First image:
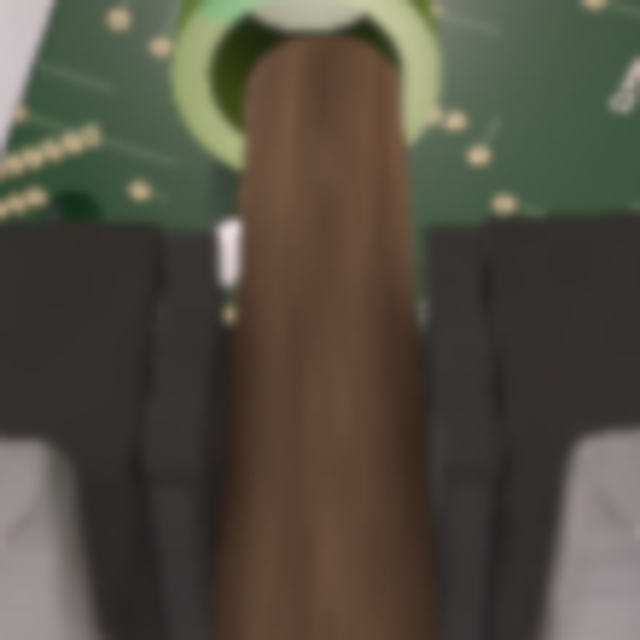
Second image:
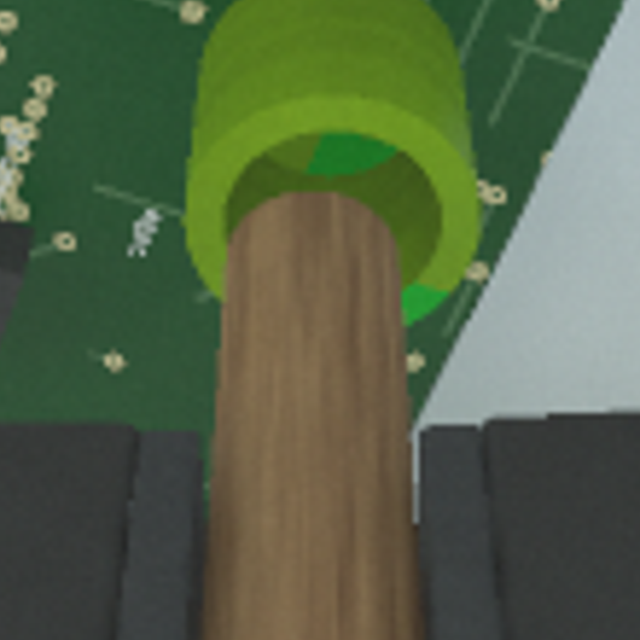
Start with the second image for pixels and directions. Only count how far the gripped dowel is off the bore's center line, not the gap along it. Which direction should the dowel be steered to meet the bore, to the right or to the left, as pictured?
It should be steered to the right.
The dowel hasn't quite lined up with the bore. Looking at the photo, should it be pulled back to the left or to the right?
It should be pulled back to the right.
